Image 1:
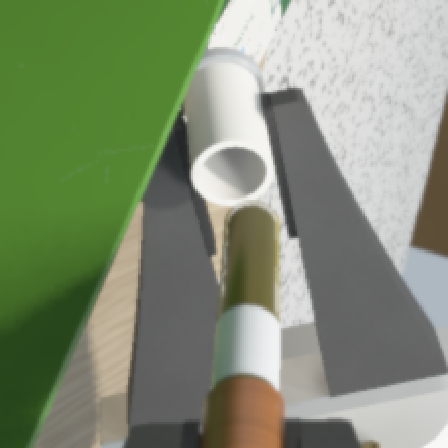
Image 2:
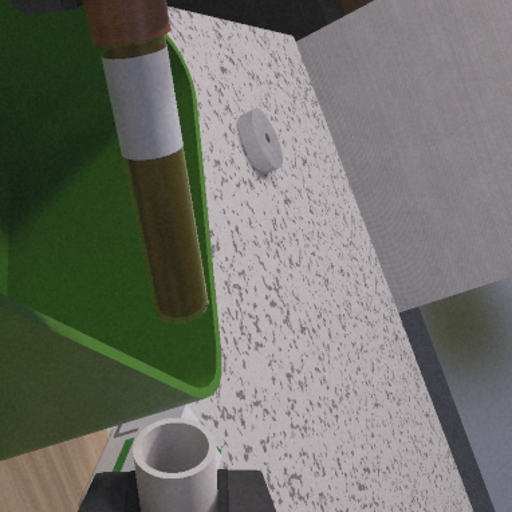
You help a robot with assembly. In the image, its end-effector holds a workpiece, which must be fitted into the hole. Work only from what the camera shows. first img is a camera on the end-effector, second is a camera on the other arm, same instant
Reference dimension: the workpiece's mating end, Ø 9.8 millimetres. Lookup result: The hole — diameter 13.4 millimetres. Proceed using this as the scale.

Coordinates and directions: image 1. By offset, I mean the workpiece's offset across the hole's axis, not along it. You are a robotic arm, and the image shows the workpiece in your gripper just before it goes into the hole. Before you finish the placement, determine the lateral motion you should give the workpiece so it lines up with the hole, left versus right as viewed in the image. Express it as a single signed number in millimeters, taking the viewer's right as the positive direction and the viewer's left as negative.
-2.1 mm
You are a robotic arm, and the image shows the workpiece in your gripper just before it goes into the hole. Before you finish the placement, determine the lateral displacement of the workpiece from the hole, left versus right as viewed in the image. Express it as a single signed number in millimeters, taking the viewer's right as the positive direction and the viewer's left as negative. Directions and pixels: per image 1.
+2.1 mm
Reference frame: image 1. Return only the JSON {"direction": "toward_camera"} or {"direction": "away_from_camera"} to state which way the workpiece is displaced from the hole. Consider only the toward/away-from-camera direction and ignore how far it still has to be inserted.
{"direction": "toward_camera"}
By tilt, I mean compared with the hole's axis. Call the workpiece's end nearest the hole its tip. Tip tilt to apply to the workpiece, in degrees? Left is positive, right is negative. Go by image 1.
+7°
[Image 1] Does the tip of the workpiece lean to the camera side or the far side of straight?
It leans to the far side, by 6°.
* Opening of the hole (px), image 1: (233, 173)
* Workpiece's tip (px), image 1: (252, 220)
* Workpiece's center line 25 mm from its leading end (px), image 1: (248, 310)
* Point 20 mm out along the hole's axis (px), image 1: (243, 239)
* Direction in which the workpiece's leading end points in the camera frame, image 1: [0.00, -0.59, 0.81]
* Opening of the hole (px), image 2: (174, 446)
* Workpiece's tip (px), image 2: (182, 310)
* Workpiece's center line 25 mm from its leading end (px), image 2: (157, 178)
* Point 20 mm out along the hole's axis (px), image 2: (167, 368)
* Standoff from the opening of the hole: 25.9 mm
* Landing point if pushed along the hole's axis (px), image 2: (188, 413)
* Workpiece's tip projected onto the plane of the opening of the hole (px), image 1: (237, 134)
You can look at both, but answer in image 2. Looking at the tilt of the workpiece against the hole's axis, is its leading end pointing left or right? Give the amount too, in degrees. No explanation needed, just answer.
6° right
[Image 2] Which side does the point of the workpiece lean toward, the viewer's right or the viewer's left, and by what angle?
The viewer's right, 6°
